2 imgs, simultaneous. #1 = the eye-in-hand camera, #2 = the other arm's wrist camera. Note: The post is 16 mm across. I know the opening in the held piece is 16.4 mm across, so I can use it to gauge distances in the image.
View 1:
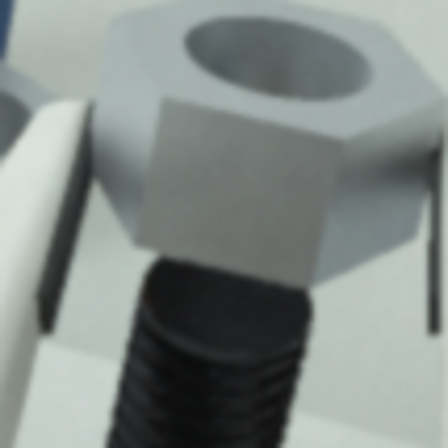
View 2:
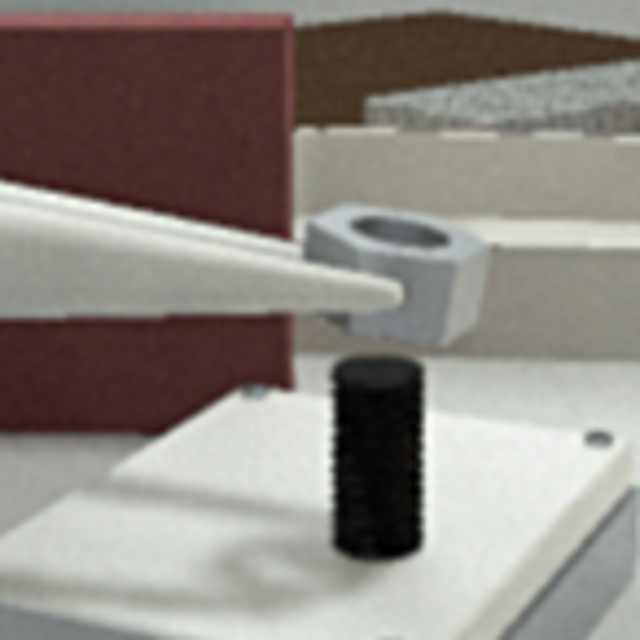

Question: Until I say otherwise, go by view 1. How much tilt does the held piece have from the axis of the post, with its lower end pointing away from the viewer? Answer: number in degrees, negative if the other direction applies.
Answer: -9
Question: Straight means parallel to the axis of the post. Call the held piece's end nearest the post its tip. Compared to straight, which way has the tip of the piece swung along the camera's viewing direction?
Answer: Toward the camera
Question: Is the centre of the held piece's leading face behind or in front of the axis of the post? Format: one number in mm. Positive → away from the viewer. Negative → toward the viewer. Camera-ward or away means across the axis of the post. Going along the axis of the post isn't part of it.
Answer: +1
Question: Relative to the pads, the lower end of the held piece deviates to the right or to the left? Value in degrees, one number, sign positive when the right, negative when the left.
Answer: -12
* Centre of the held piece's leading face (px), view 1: [249, 201]
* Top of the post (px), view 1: [229, 293]
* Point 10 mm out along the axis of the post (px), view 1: [250, 200]
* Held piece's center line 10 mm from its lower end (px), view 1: [271, 95]
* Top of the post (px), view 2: [377, 367]
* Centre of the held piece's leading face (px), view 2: [386, 314]
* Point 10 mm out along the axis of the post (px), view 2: [377, 306]
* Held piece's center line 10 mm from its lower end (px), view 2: [396, 254]
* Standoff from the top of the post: 9 mm
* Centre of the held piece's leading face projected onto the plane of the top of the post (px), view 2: [385, 368]
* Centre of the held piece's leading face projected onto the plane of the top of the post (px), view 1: [230, 283]
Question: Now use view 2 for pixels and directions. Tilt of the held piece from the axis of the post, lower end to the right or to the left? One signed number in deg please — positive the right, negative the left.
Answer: -9
